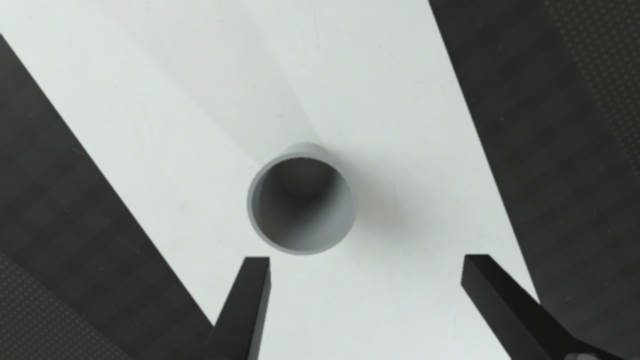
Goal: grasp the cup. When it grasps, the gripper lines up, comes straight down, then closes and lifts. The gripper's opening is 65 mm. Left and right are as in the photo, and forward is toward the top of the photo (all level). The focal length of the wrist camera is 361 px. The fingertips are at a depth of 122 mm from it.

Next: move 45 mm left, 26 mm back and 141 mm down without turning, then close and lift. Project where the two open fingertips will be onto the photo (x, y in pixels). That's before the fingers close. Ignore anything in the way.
[231, 197] and [320, 197]

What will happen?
It's held firmly, and lifts cleanly.

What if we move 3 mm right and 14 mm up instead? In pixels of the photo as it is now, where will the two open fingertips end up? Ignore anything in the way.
[275, 297] and [489, 294]

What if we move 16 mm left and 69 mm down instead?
[253, 199] and [378, 198]
